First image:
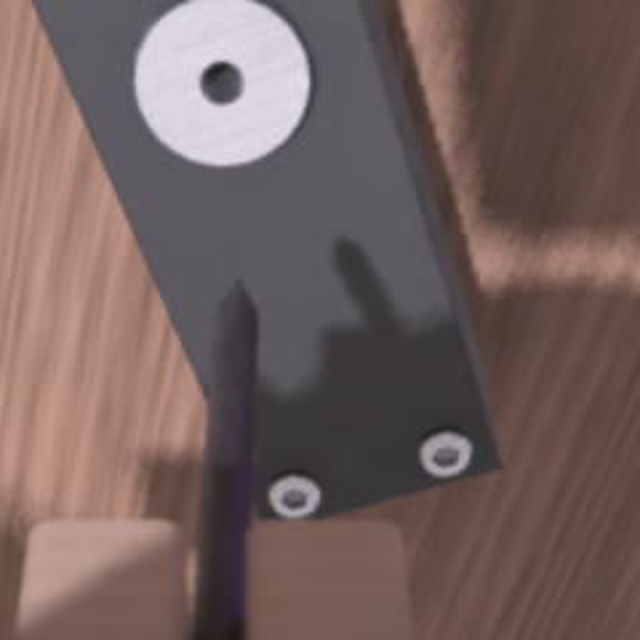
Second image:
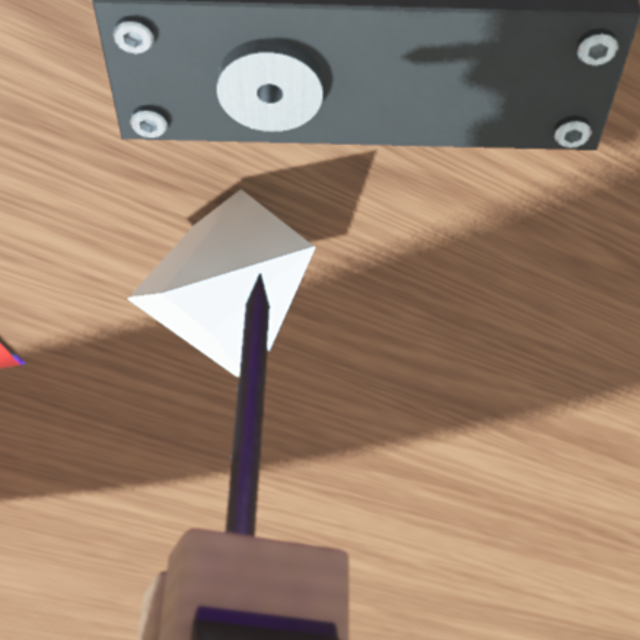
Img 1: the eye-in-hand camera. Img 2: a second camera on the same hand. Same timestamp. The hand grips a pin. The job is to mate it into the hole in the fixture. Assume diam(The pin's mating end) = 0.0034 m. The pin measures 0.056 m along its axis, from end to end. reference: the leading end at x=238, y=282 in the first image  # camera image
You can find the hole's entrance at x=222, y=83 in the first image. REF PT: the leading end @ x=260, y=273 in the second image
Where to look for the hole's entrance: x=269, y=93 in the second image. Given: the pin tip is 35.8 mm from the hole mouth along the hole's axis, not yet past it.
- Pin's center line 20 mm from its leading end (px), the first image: x=230, y=431
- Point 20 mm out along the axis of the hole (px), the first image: x=219, y=185
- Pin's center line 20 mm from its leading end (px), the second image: x=249, y=408
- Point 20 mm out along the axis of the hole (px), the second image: x=263, y=191
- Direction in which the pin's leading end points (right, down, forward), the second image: [0.01, -0.82, 0.58]
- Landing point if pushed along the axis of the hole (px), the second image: x=272, y=86
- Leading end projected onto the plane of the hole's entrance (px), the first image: x=239, y=83

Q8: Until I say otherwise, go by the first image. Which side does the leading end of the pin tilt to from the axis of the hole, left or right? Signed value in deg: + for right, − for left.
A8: 1
